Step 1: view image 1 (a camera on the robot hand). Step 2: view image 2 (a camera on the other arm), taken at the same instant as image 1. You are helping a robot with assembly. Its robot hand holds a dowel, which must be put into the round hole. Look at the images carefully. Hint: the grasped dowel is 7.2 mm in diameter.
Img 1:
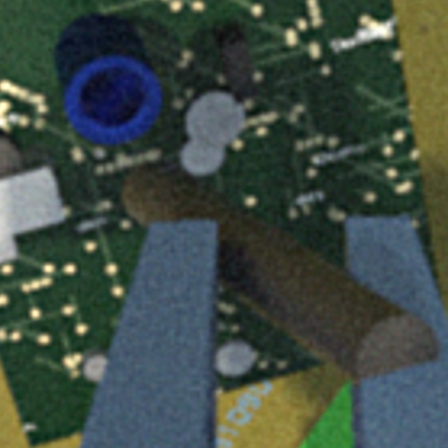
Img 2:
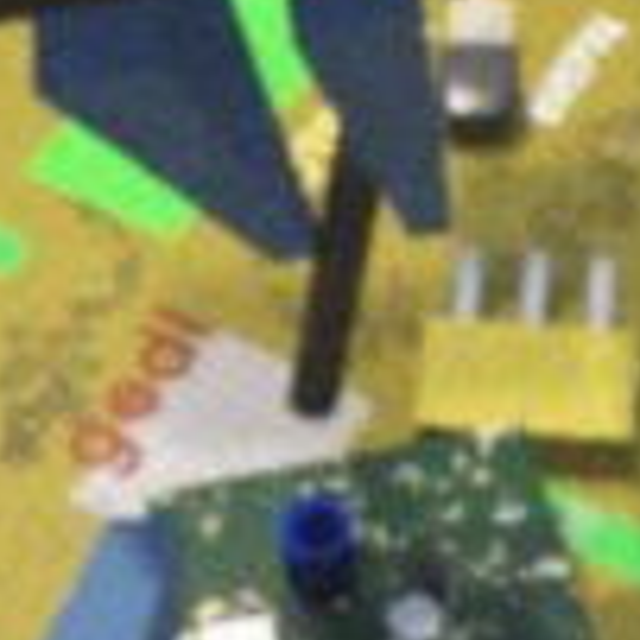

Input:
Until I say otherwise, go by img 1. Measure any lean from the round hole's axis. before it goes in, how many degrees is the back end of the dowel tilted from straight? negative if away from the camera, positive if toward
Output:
+10°
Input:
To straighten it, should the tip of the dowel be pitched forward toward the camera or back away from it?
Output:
The tip should be pitched forward toward the camera.
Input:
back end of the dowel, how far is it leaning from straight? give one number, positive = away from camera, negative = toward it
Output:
-10°
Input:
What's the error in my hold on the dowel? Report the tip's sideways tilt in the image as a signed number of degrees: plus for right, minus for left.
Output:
-14°
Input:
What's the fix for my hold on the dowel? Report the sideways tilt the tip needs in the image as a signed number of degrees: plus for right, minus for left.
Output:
14°
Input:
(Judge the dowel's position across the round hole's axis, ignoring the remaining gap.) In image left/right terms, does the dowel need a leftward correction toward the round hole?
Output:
Yes
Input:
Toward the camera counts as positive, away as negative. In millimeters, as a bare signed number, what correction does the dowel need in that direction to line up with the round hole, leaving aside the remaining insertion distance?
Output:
-1.9
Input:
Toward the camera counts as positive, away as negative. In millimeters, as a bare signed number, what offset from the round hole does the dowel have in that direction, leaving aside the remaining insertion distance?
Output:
1.9
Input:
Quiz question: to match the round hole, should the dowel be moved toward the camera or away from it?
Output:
Away from it
